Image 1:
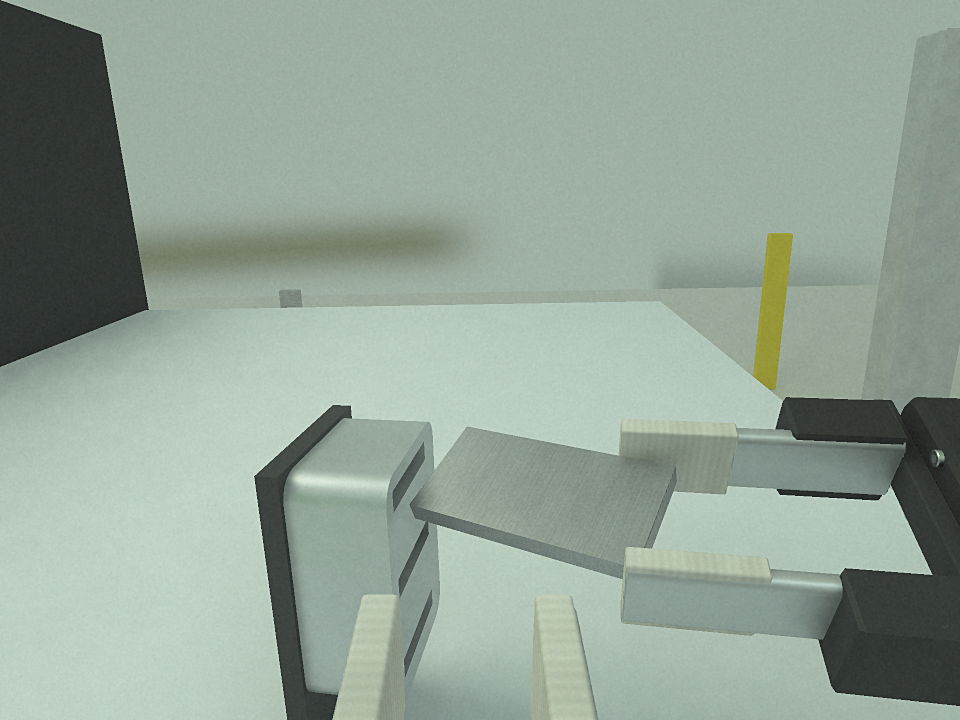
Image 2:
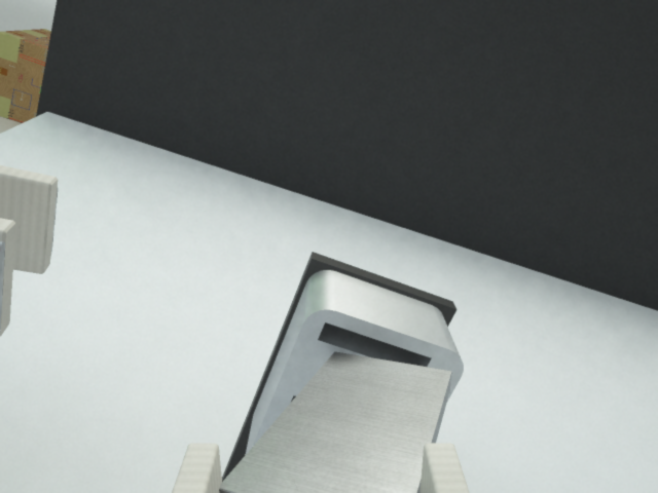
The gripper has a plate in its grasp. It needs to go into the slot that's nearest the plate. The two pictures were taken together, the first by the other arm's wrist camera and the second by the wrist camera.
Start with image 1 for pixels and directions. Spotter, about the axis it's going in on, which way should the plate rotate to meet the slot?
Clockwise
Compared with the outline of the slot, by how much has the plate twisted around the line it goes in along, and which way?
Anticlockwise, 21°.
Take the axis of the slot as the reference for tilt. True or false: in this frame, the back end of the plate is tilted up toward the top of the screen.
False
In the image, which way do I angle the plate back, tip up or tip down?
Tip down
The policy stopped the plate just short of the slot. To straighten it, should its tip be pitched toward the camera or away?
Its tip should be pitched toward the camera.
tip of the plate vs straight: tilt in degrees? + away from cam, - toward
+20°
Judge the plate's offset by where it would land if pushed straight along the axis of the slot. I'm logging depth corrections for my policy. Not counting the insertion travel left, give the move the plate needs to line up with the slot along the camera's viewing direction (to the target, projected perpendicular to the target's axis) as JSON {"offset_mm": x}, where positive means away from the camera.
{"offset_mm": -4.1}
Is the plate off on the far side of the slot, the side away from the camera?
Yes
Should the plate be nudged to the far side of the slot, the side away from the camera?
No
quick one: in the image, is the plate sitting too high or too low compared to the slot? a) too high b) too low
a
